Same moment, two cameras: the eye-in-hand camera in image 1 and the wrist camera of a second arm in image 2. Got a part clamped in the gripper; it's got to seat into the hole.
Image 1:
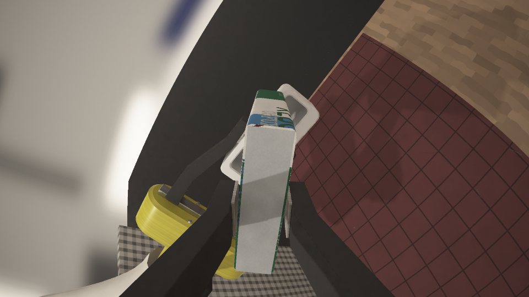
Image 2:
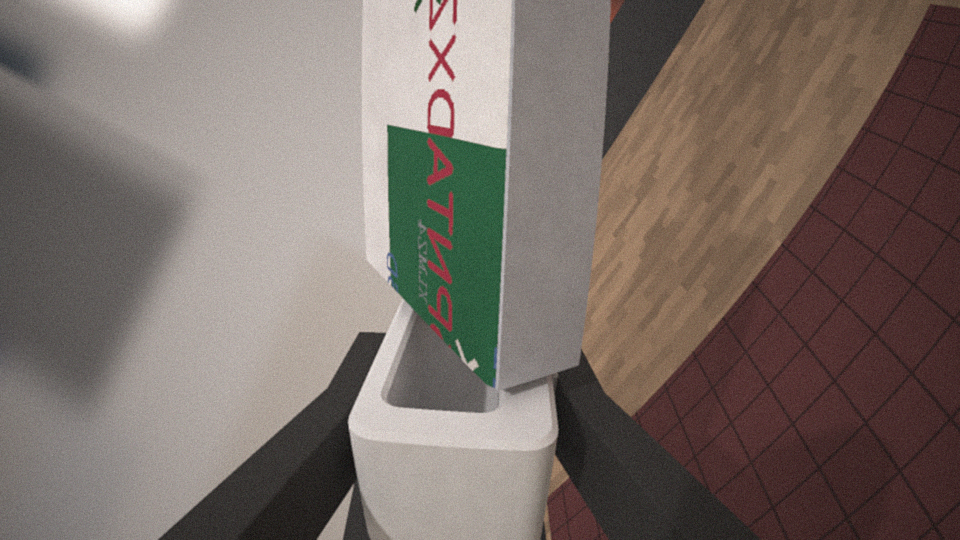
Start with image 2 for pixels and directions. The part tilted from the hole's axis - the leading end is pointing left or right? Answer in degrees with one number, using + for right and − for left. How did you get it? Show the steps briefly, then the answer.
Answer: Leading end at (448, 299)
50 mm back along its center line: (451, 103)
If it were straight, that would be at (450, 103)
The difference has a component of 0.8 px right
At about 4.29 px/mm, that's 0.8 / 4.29 = 0.2 mm
Its rear end leans asin(0.2 / 50) = 0° that way
Final answer: 0
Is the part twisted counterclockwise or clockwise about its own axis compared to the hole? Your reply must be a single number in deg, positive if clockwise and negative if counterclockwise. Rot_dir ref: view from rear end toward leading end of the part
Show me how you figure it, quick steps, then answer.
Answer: Across its leading end, its midline runs from (410, 306) to (484, 292)
Matched to the hole, that would run from (408, 297) to (490, 301)
So it's rolled about 32° counterclockwise
Final answer: -32
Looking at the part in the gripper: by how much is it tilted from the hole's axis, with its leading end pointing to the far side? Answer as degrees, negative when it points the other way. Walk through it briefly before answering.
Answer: If it were straight, the part would be seen about 65° from end-on
It's seen about 65° from end-on
Its rear end leans 65 - 65 = 0°
Final answer: 0
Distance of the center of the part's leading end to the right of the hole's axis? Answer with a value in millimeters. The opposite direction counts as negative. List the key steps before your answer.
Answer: Leading end at (448, 299), hole at (460, 310)
Gap along the axis ≈ 3.0 mm
Pushed straight in, it lands at (448, 309)
Its miss has a component of 11.2 px left
Scale that way ≈ 3.79 px/mm
Offset = 11.2 / 3.79 = 3.0 mm
Final answer: -3.0
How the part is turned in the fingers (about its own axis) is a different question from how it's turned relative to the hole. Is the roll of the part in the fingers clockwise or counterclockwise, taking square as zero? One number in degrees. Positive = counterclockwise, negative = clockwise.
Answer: -5
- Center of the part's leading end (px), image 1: (264, 138)
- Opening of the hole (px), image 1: (267, 139)
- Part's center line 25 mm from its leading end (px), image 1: (264, 148)
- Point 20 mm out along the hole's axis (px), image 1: (267, 147)
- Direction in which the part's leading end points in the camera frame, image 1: [0.02, -0.34, 0.94]
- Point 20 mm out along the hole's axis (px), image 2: (460, 237)
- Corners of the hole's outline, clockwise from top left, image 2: (438, 254), (504, 257), (498, 410), (382, 402)
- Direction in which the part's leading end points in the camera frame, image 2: [-0.03, 0.93, 0.36]
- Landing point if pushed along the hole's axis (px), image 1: (265, 137)
